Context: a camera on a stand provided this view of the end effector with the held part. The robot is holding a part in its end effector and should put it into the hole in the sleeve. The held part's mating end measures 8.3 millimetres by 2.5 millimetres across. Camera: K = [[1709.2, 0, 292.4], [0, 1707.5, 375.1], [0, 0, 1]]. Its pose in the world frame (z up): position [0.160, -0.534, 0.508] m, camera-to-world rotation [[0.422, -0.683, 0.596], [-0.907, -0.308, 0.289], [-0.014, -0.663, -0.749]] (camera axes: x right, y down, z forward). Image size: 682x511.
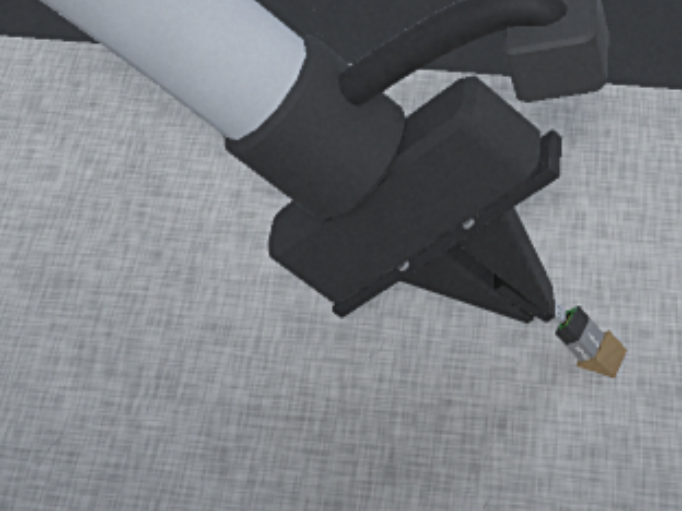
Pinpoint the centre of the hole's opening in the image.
(566, 318)
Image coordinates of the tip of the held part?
(562, 315)
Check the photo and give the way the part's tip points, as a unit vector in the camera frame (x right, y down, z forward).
[0.78, 0.41, 0.47]
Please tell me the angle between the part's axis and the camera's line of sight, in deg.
55°
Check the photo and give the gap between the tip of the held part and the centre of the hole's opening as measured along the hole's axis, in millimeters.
3 mm
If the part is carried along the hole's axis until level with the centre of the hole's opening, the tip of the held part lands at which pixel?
(567, 320)
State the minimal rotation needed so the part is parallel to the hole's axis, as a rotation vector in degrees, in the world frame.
[2, 14, -14]
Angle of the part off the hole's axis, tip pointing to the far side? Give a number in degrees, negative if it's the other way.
14
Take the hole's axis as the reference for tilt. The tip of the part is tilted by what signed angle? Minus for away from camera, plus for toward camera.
-14°
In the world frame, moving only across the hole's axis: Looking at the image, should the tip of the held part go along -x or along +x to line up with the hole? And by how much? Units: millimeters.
+x, 1 mm
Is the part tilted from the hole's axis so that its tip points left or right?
right
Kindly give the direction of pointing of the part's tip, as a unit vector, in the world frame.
[0.33, -0.70, -0.63]
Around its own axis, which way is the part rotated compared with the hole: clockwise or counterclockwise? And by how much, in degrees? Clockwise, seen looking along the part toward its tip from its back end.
Can't tell exactly from this view: probably between 3° counterclockwise and 51° counterclockwise. A closer look or another angle would help.
